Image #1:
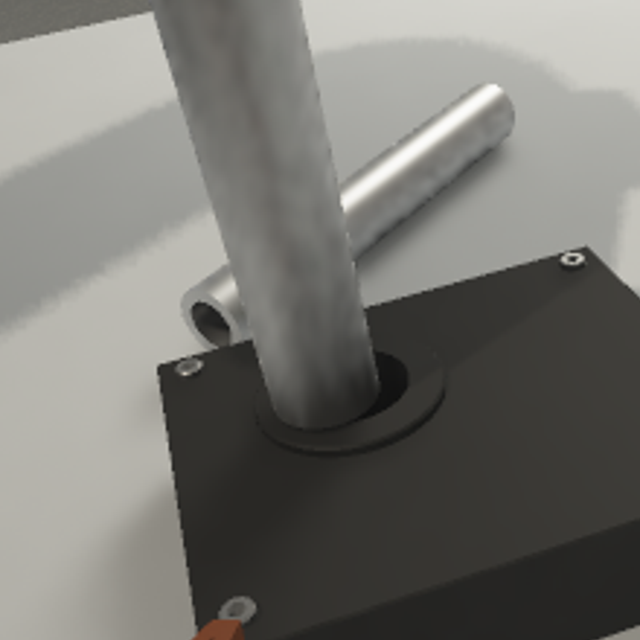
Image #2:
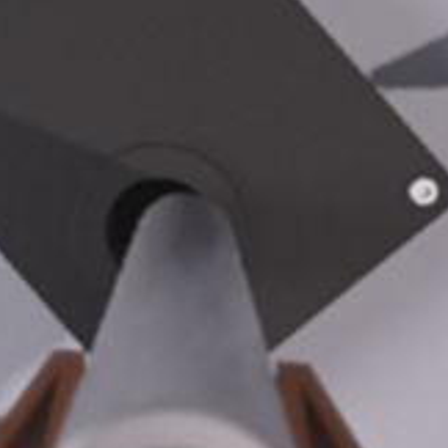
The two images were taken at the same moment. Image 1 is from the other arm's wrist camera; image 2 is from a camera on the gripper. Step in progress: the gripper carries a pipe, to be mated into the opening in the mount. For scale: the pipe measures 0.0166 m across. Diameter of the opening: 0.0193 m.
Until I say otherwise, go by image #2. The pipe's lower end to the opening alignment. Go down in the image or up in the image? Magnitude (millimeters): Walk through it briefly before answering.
Leading end at (184, 241), opening at (159, 231)
Gap along the axis ≈ 1.1 mm
Pushed straight in, it lands at (184, 240)
Its miss has a component of 8.0 px down in the image
Scale that way ≈ 5.68 px/mm
Offset = 8.0 / 5.68 = 1.4 mm
Answer: 1.4 mm up
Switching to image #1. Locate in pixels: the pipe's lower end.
(326, 394)
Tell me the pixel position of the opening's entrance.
(348, 385)
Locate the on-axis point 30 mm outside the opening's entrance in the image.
(307, 207)
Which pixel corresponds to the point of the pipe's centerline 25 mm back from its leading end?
(289, 248)
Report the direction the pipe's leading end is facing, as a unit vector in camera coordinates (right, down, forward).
[0.13, 0.75, 0.65]
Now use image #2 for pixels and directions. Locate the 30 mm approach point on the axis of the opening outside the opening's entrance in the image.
(153, 261)
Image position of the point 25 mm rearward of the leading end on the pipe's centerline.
(183, 266)
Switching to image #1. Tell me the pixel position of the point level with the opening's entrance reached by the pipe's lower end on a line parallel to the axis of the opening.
(327, 400)
